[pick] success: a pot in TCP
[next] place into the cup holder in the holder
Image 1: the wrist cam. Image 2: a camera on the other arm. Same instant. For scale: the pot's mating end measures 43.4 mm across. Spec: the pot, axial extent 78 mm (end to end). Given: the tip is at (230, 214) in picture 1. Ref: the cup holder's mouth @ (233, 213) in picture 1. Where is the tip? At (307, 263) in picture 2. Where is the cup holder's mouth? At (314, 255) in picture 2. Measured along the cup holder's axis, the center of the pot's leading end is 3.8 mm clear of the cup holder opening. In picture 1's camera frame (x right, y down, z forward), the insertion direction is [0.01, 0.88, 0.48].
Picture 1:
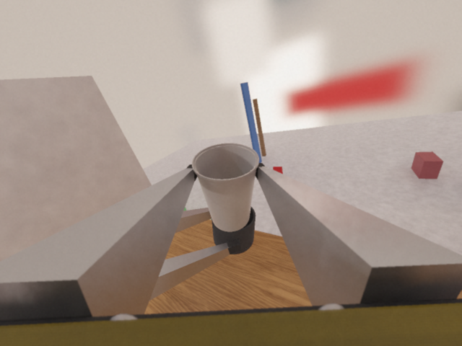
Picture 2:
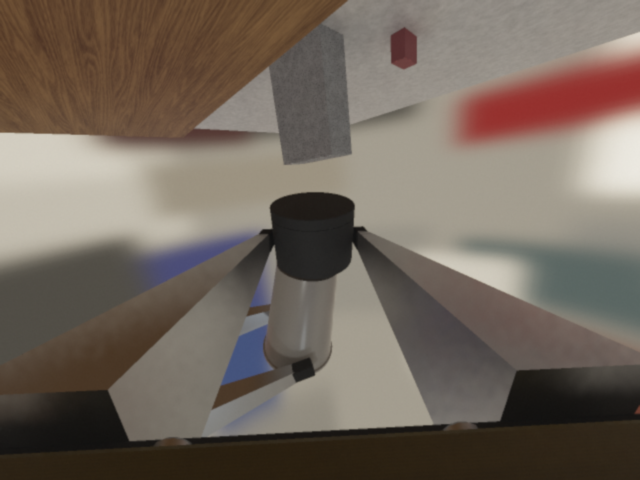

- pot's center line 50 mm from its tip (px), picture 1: (227, 182)
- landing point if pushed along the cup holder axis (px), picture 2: (307, 259)
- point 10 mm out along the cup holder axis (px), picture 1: (233, 207)
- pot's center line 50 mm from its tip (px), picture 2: (301, 319)
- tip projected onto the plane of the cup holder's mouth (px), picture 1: (230, 217)
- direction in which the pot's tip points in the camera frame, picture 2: [0.13, -0.91, -0.39]
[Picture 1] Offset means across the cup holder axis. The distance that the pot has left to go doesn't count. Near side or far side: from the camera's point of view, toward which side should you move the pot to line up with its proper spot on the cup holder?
Far side
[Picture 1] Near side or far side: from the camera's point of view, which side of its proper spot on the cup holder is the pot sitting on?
Near side
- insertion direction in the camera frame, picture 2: [-0.02, -0.88, -0.47]
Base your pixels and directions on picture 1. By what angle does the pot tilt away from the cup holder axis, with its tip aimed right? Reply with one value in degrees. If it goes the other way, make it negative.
+3
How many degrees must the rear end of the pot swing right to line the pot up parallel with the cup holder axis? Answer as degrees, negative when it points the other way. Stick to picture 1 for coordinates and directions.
+3
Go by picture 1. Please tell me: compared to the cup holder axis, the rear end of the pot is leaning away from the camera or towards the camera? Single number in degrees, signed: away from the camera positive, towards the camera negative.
-9
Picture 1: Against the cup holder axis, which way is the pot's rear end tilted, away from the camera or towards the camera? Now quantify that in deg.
towards, 9°
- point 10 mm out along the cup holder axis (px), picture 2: (314, 267)
